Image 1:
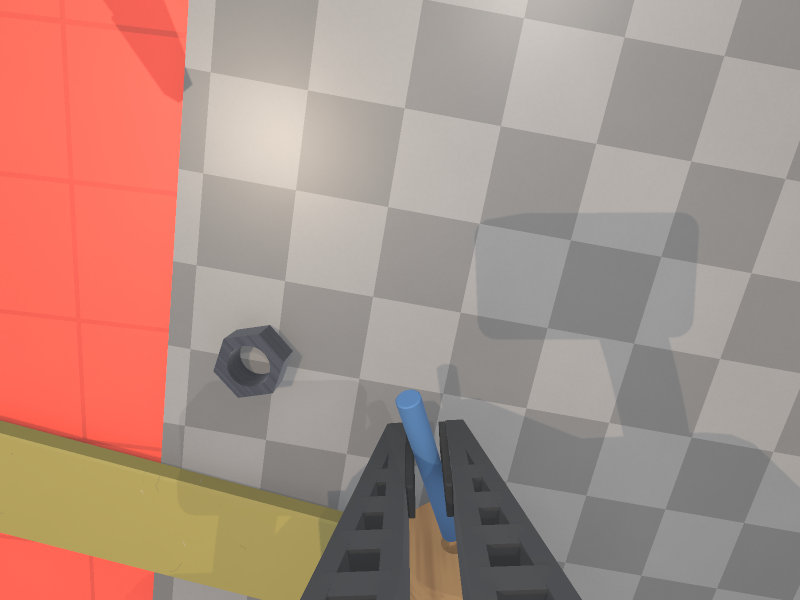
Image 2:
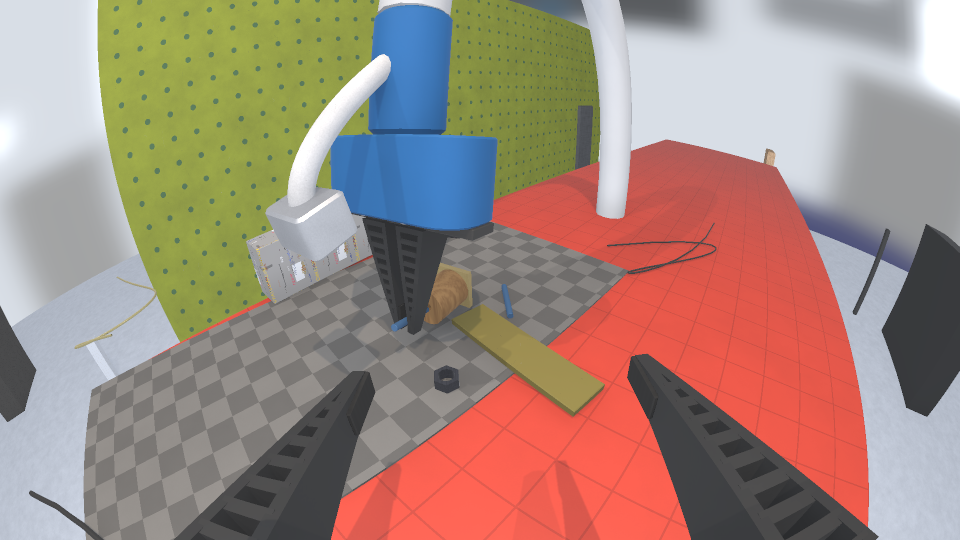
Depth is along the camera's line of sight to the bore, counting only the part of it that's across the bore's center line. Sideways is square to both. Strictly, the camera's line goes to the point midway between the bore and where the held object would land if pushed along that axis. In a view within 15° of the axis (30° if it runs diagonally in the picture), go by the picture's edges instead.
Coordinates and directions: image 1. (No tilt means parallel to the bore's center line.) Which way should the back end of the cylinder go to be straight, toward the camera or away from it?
Away from the camera, by 19°.
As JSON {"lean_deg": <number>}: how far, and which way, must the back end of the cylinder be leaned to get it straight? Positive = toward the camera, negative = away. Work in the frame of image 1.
{"lean_deg": -19}
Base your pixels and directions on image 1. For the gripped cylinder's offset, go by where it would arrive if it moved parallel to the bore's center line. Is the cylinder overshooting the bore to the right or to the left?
left
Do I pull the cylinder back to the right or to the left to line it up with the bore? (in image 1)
right
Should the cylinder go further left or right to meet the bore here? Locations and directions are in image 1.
right
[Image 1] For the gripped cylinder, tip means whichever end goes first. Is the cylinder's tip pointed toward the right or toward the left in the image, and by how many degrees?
Toward the right, 10°
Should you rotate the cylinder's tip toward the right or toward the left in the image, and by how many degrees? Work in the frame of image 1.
Toward the left, 10°
